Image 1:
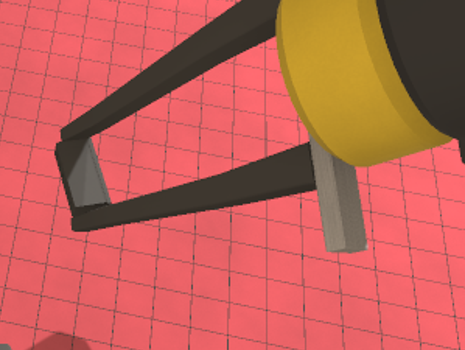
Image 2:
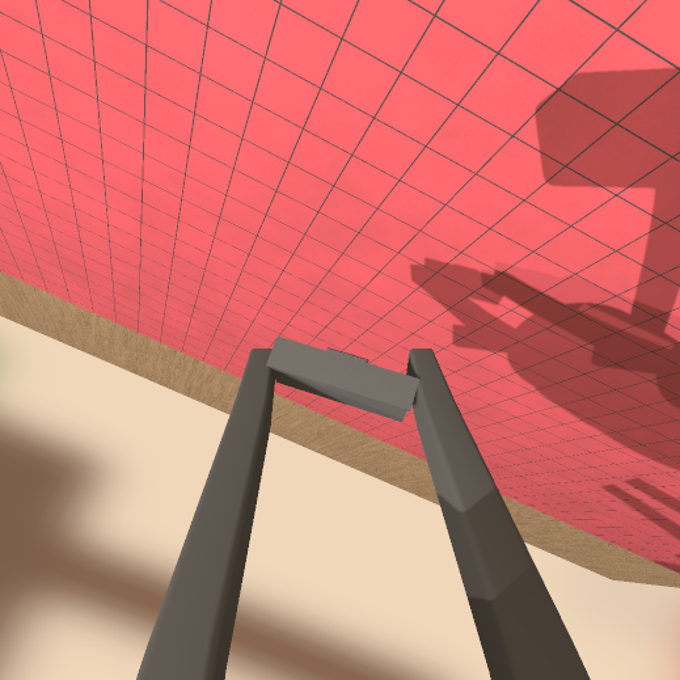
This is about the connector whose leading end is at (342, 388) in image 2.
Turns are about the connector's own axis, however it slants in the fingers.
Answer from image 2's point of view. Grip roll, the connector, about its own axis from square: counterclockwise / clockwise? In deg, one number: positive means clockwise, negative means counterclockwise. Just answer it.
19
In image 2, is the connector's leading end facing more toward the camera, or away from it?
away
